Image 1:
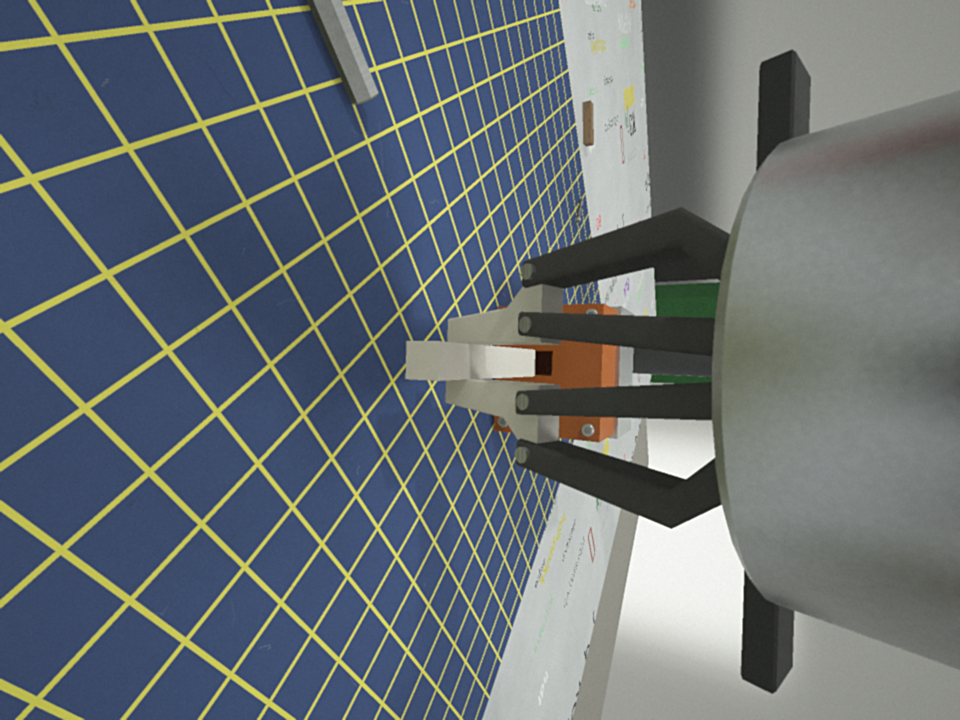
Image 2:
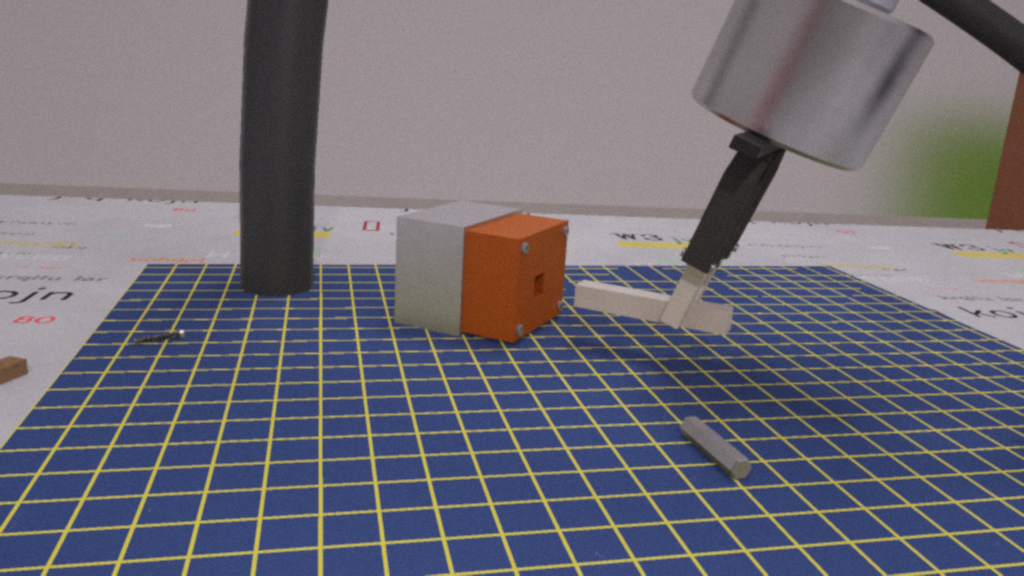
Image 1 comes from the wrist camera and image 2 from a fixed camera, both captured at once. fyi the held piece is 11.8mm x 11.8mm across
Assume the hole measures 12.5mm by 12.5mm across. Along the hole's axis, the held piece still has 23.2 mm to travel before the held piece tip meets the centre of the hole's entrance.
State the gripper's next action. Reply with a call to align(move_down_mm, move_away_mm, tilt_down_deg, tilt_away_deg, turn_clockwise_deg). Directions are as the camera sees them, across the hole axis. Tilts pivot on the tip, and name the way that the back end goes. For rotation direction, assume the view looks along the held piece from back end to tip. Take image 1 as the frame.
align(0.0, 0.1, 0, 0, 0)
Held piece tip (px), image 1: (522,362)
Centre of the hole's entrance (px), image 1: (539,363)
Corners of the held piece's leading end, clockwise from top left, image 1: (510,349), (535,349), (534,376), (510,375)
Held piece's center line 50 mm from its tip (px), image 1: (469,361)
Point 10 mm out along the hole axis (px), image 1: (532,363)
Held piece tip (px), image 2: (578,292)
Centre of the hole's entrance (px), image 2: (539,285)
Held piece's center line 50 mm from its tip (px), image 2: (670,309)
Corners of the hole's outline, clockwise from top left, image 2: (535,277), (544,272), (542,294), (533,299)
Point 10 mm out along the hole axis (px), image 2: (556,288)
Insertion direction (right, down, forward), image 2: [-0.90, -0.17, 0.41]
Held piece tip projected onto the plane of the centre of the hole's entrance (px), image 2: (539,285)
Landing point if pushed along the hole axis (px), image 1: (540,363)
